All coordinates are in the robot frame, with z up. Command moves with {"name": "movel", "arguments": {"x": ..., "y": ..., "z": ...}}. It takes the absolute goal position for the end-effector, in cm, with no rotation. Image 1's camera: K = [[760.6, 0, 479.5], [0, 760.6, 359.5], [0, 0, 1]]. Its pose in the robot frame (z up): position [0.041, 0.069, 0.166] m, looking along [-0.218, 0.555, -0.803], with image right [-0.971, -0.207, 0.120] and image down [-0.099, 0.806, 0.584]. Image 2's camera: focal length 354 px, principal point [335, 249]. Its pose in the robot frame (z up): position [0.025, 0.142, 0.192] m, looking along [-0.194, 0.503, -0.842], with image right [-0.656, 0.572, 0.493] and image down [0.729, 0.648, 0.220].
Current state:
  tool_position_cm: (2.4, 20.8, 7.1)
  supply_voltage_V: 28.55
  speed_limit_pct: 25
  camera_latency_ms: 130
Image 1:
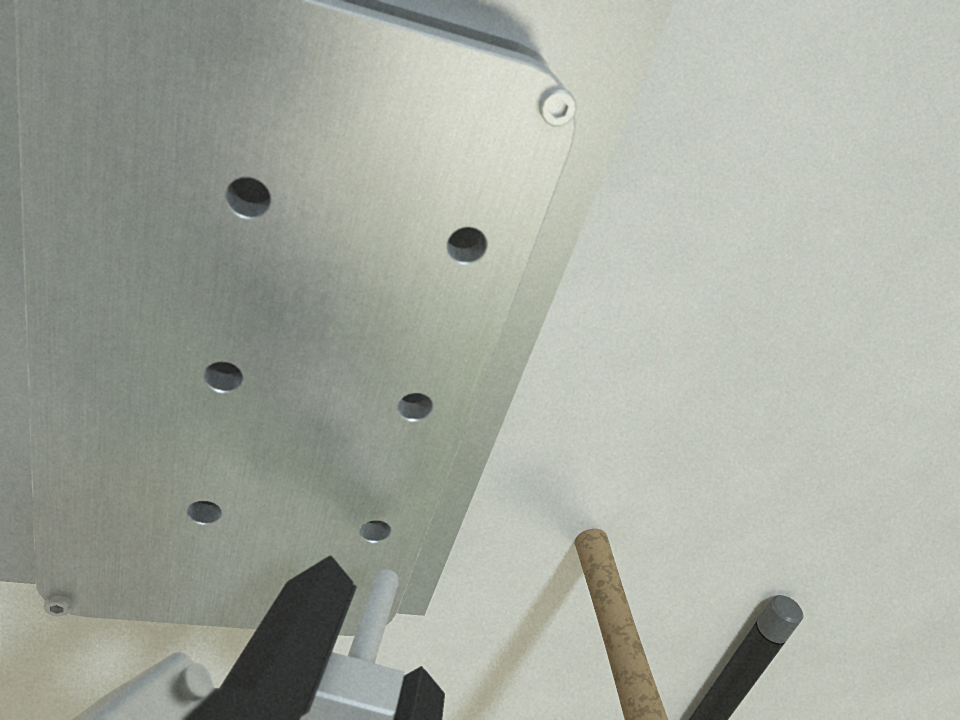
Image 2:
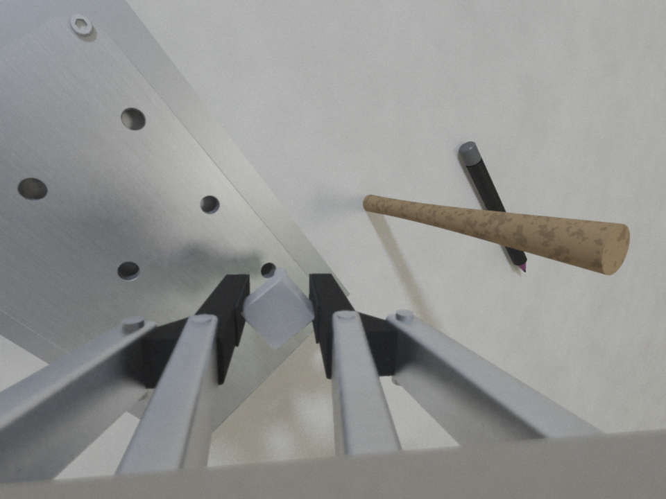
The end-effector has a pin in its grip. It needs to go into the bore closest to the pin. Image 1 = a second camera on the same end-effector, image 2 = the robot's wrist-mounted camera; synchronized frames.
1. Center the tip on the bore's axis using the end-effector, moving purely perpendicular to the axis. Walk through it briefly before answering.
Now at (2.4, 20.8, 7.1)
Move by (0.2, 0.3, 0.0)
x: 2.4 + 0.2 = 2.6
y: 20.8 + 0.3 = 21.1
z: 7.1 + 0.0 = 7.1
So: {"name": "movel", "arguments": {"x": 2.6, "y": 21.1, "z": 7.1}}
